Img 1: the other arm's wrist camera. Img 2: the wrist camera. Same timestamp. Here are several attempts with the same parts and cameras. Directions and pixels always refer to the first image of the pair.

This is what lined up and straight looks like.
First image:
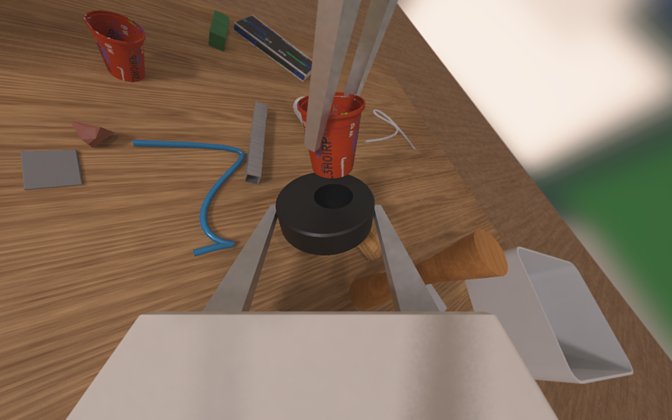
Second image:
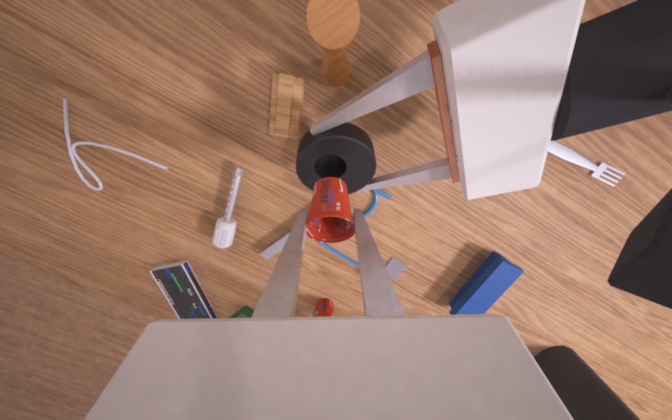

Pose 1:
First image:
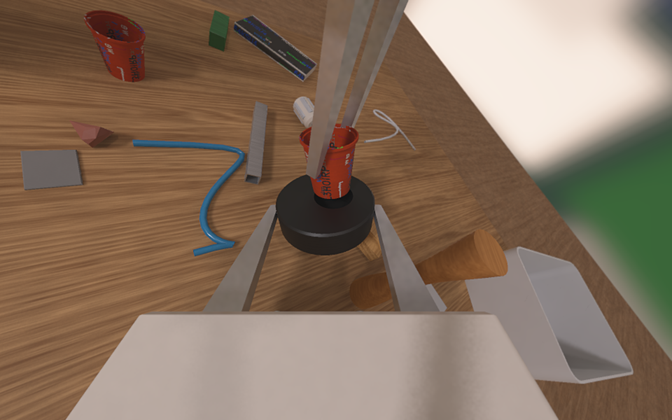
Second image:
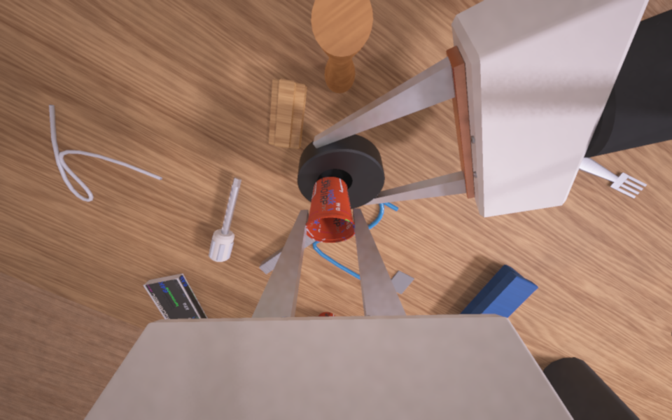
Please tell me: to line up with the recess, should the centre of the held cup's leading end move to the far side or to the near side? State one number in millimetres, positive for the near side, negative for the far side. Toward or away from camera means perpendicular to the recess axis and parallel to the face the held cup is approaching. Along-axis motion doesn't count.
5.4
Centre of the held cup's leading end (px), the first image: (331,187)
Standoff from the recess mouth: 4.3 mm

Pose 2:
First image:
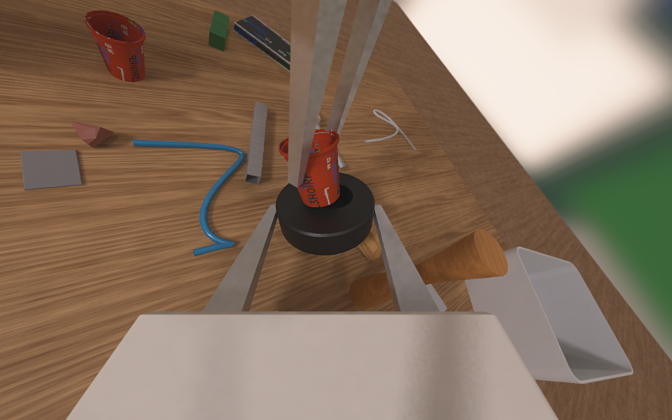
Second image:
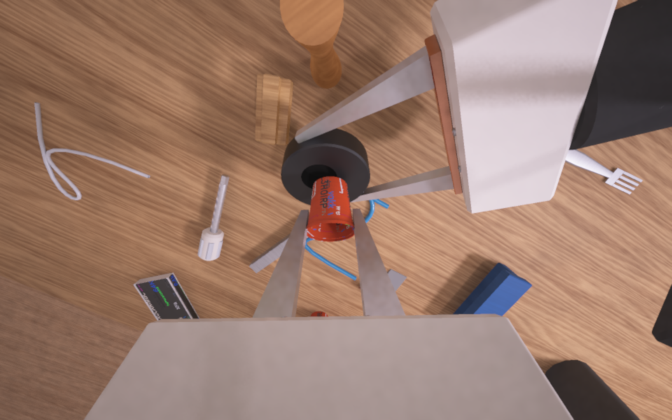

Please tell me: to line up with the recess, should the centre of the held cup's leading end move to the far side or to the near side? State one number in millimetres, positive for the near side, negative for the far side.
-5.1
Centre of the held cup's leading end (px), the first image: (321,195)
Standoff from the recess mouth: 5.1 mm

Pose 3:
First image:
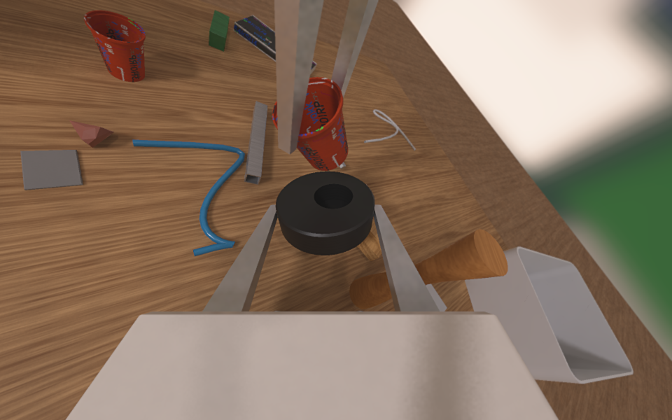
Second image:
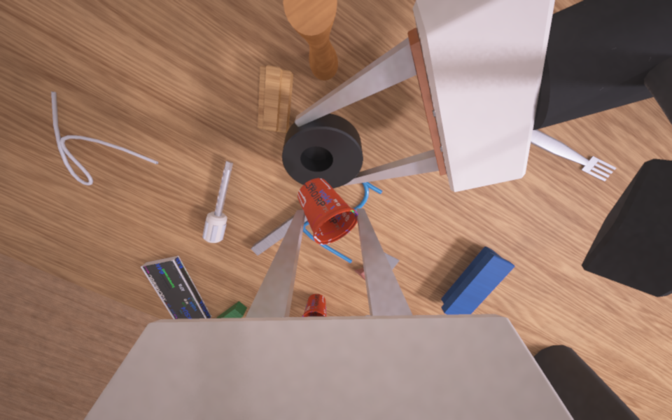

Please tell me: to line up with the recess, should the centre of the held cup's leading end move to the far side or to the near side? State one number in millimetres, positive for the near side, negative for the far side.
4.8
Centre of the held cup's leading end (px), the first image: (327,152)
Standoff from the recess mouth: 35.5 mm

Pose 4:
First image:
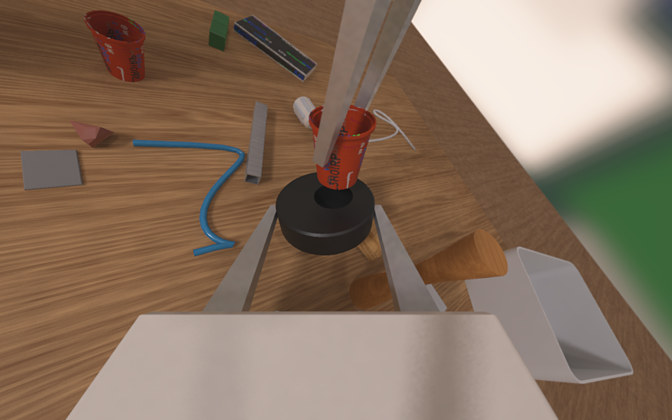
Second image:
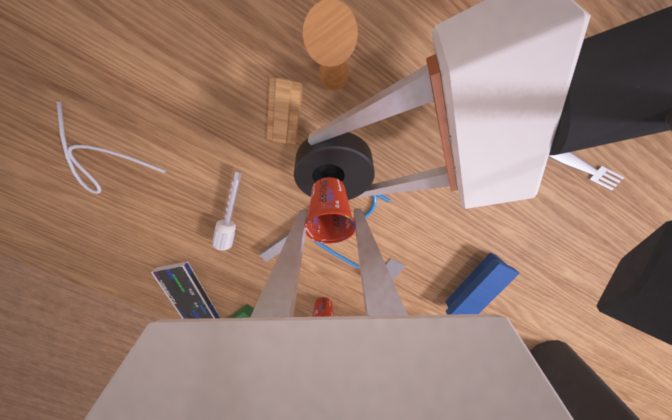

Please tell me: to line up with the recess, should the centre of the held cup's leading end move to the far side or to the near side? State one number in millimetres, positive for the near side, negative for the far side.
-1.8
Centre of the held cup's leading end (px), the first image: (337,175)
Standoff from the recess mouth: 20.1 mm

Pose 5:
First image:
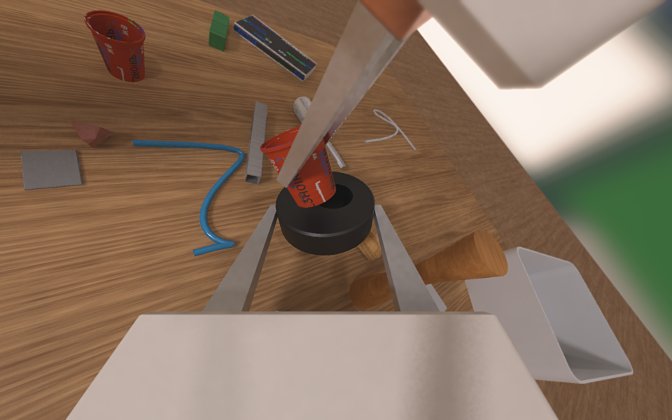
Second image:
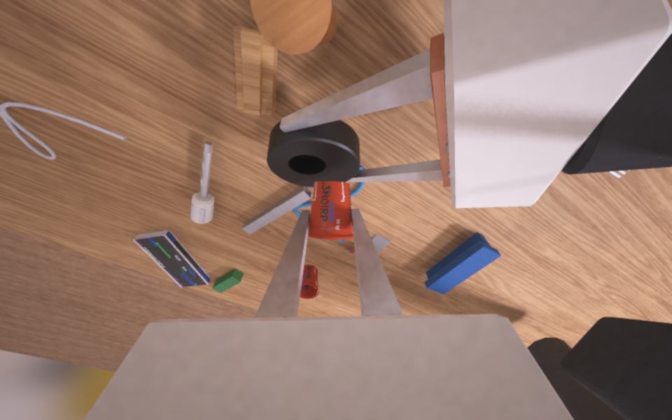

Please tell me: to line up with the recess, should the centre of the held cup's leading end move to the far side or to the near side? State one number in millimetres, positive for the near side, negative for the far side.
-17.0
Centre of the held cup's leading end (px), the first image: (316,195)
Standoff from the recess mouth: 15.1 mm
